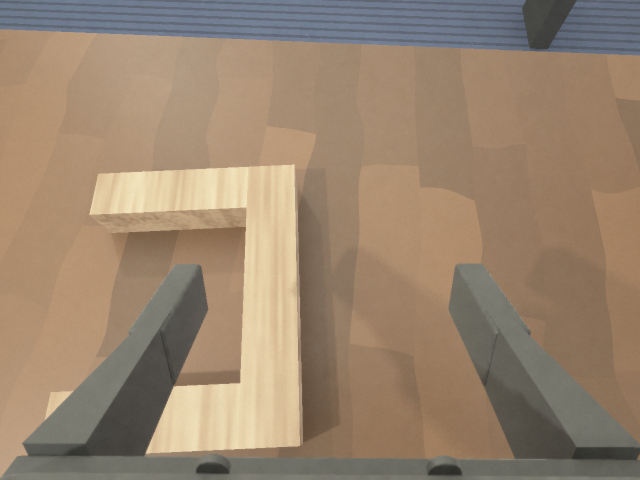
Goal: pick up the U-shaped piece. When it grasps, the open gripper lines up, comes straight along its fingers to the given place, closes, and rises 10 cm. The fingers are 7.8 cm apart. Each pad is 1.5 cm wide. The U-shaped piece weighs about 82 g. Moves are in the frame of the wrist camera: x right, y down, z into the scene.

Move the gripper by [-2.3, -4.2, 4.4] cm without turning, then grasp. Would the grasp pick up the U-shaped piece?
No.

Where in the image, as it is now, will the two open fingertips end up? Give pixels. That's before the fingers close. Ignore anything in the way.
[179, 178] and [362, 177]

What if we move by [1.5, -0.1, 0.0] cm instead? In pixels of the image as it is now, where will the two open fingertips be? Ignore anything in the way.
[253, 285] and [500, 285]

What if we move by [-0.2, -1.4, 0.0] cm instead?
[198, 243] and [443, 243]
